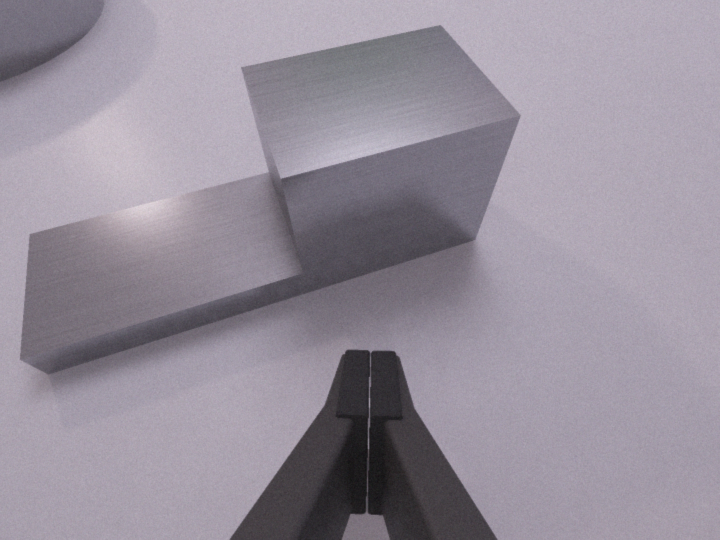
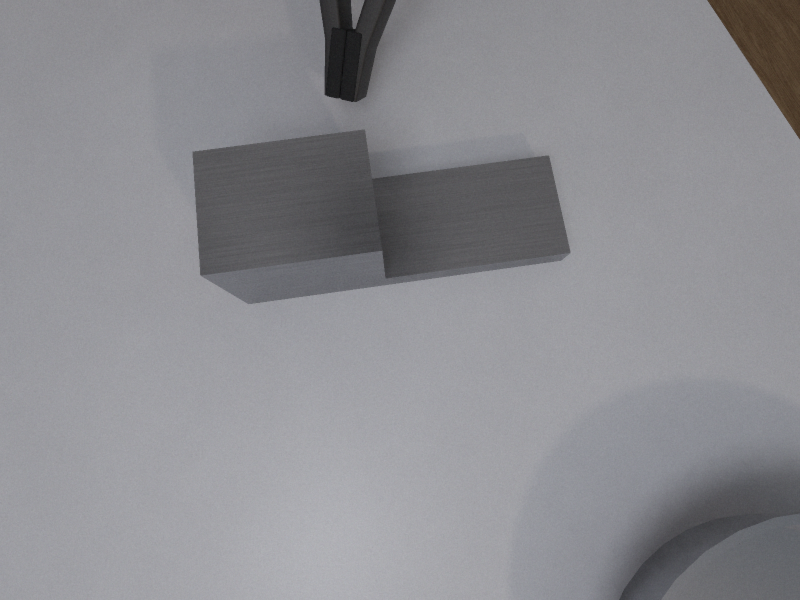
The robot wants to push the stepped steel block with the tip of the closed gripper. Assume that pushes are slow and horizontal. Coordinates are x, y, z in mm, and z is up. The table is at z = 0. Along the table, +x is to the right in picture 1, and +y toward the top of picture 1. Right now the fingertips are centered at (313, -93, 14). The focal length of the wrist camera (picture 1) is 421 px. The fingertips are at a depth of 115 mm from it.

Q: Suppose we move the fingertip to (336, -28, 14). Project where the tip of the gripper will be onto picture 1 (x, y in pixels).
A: (434, 210)

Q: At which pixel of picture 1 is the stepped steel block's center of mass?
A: (323, 187)

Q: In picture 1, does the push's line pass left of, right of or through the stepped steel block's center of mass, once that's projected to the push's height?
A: Right of it

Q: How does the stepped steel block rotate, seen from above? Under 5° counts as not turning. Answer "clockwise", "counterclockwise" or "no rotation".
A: counterclockwise

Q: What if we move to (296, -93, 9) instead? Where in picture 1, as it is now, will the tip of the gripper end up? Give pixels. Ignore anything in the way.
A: (308, 397)

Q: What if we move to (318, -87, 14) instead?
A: (386, 371)

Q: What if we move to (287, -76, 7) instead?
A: (284, 344)
